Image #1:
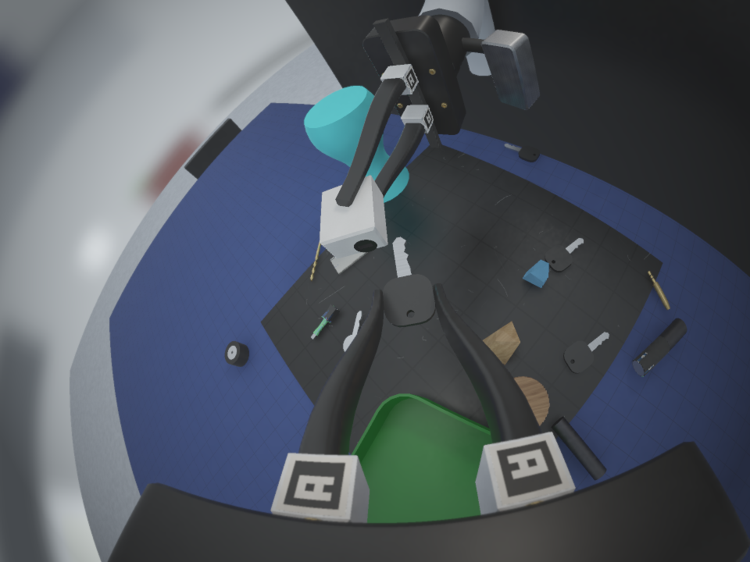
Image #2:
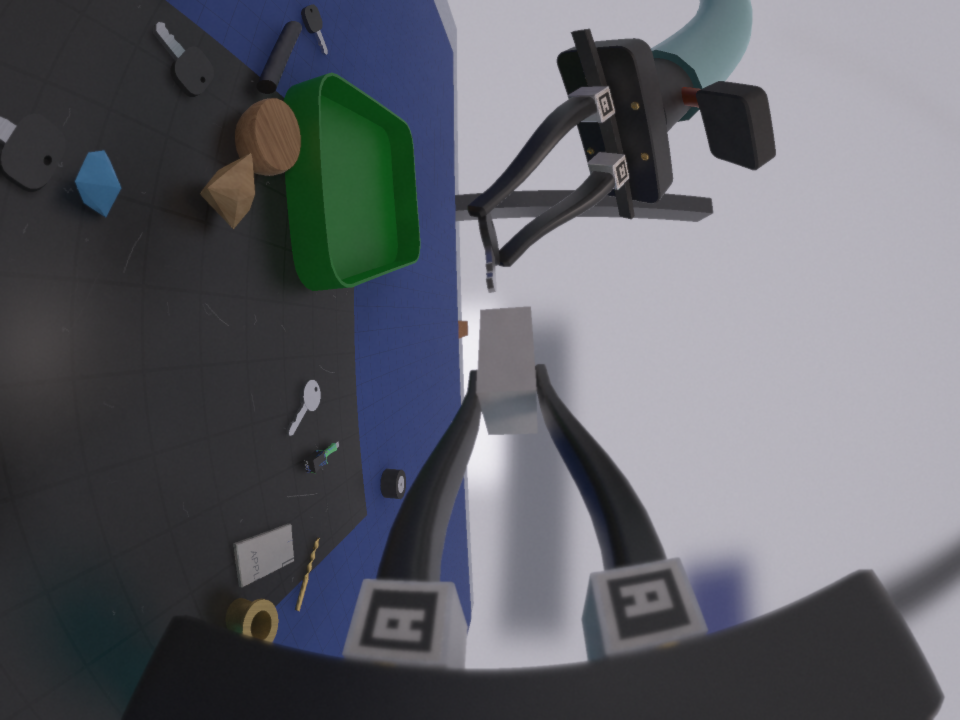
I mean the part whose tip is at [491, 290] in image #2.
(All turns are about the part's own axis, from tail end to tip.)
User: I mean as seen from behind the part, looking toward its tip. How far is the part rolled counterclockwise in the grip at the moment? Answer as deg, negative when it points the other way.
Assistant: 7

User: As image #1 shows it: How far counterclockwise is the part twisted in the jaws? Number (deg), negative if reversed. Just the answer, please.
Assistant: 7

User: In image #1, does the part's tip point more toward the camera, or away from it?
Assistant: away
